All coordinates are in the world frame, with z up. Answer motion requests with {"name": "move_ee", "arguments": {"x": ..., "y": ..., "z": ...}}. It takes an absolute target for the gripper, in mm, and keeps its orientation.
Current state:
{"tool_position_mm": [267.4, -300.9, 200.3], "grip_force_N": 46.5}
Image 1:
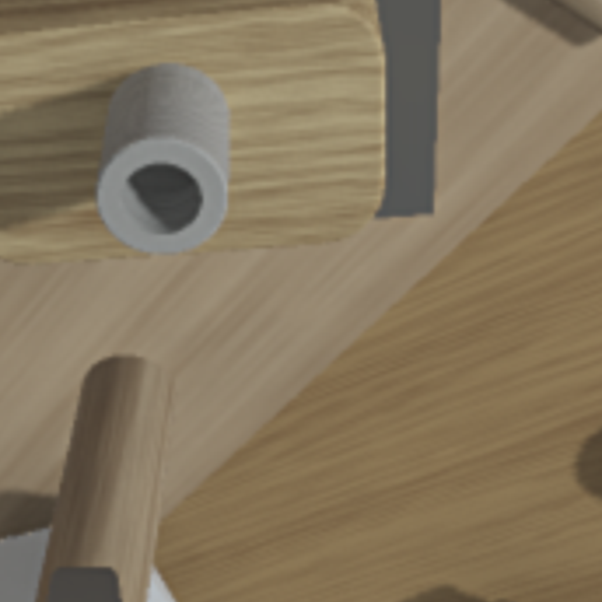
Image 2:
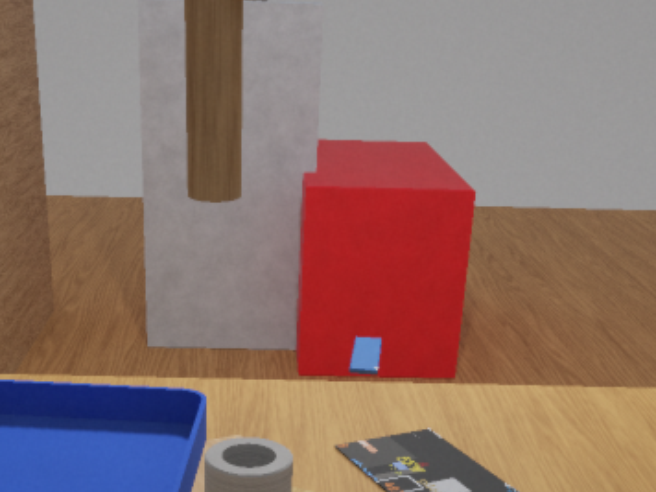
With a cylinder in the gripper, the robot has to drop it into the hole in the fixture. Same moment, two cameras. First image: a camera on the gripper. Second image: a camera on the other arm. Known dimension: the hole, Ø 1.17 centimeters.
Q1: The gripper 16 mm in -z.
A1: {"name": "move_ee", "arguments": {"x": 267.4, "y": -300.9, "z": 184.3}}
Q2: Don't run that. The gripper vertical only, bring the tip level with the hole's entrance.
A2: {"name": "move_ee", "arguments": {"x": 267.4, "y": -300.9, "z": 146.1}}
